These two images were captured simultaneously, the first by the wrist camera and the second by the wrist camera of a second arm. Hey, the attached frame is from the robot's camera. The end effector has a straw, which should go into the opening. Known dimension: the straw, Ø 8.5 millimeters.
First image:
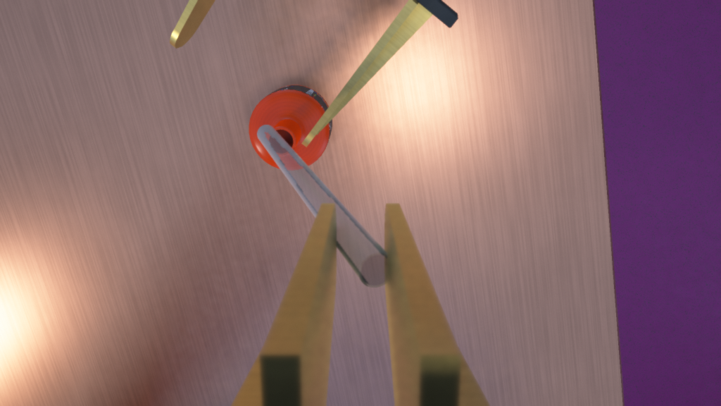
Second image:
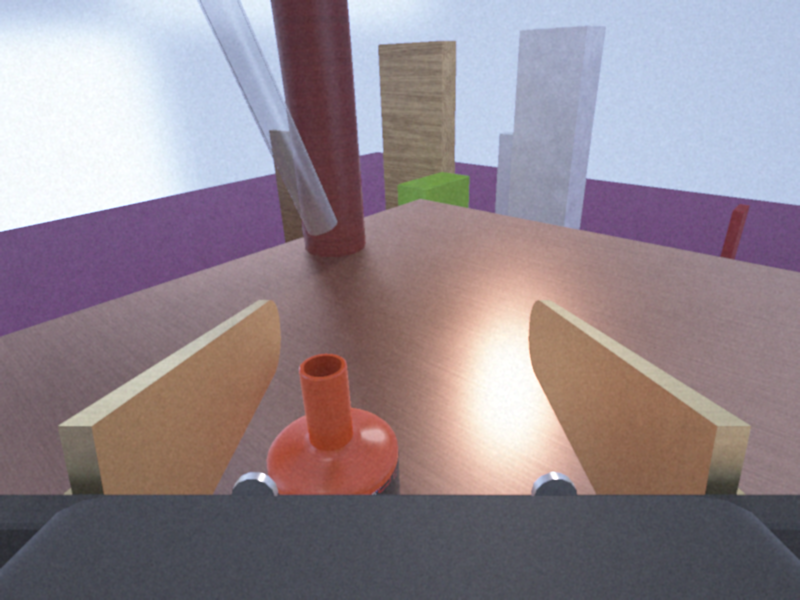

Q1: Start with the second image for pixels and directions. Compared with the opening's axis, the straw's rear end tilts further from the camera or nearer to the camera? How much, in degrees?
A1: nearer, 5°

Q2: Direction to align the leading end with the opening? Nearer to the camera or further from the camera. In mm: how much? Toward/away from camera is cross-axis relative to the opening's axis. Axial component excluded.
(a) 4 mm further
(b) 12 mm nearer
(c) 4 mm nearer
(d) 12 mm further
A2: d

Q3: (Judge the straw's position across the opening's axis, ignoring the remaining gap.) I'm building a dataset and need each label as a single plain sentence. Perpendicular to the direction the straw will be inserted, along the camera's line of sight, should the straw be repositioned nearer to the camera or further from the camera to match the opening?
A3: It should be repositioned further from the camera.

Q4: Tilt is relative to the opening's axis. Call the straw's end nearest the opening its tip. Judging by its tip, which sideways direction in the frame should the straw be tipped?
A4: Left
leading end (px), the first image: [266, 133]
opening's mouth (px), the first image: [281, 141]
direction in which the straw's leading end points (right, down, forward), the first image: [-0.31, -0.31, 0.90]
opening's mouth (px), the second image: [322, 365]
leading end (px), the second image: [322, 227]
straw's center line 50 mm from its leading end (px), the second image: [234, 34]
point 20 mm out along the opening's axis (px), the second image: [316, 314]
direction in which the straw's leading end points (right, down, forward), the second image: [0.30, 0.78, 0.55]
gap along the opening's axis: 53 mm
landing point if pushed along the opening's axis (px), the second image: [339, 383]
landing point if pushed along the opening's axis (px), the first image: [281, 118]

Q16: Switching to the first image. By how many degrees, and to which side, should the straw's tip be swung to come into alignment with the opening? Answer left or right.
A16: 18 degrees, right
